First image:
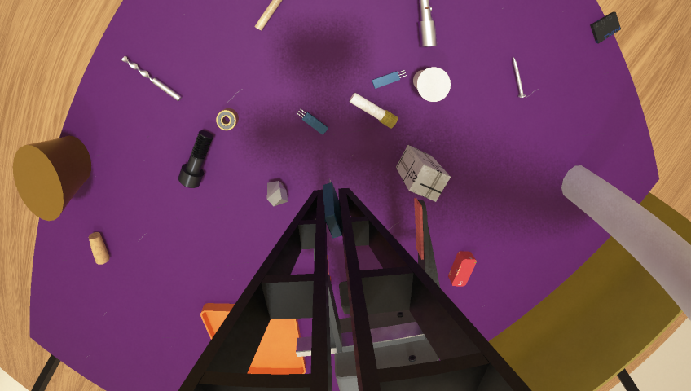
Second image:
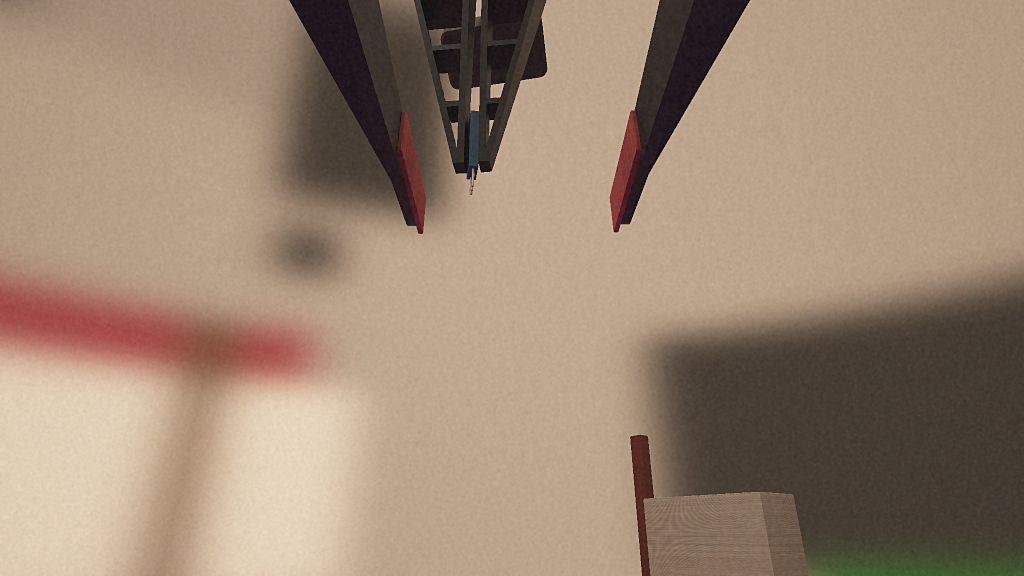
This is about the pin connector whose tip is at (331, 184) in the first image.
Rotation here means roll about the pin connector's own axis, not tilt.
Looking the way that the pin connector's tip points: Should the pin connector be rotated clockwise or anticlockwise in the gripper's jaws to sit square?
clockwise
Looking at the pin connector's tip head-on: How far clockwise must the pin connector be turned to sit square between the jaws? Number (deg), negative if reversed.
-15.8
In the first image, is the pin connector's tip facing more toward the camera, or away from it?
away
